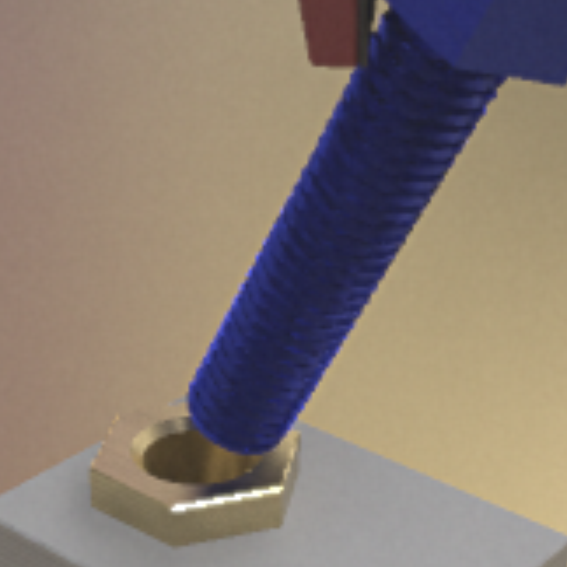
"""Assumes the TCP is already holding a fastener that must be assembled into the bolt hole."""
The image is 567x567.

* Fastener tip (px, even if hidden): (235, 415)
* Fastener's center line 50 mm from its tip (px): (348, 216)
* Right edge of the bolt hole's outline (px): (252, 448)
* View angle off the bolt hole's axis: 59 degrees
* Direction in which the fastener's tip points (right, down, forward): [-0.40, 0.52, 0.76]
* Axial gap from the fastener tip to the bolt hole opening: 6 mm
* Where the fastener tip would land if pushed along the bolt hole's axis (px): (235, 443)

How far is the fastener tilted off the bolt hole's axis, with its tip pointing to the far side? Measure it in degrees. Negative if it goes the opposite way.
+19

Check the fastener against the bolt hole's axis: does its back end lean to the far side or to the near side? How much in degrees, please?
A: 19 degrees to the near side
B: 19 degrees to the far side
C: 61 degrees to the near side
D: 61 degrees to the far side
A

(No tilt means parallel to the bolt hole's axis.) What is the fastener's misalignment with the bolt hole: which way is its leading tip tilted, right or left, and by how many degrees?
Left, 21 degrees
